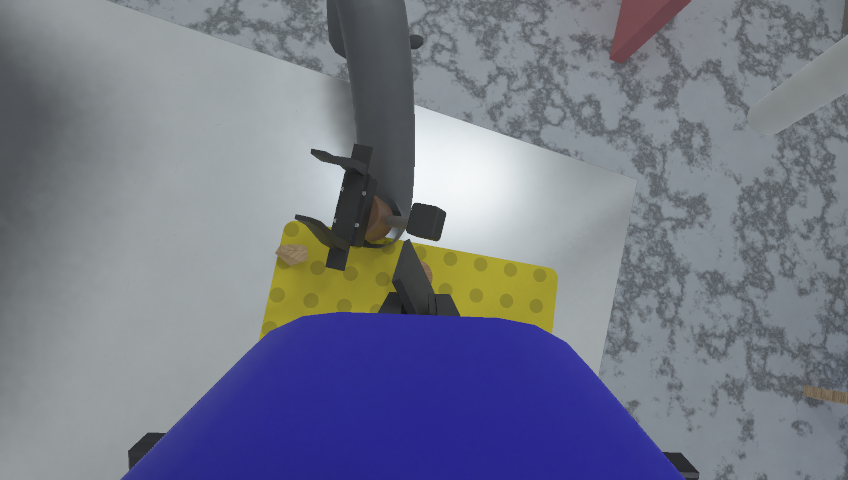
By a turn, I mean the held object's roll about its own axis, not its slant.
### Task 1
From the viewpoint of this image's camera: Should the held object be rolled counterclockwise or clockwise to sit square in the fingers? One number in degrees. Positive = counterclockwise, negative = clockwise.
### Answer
-27
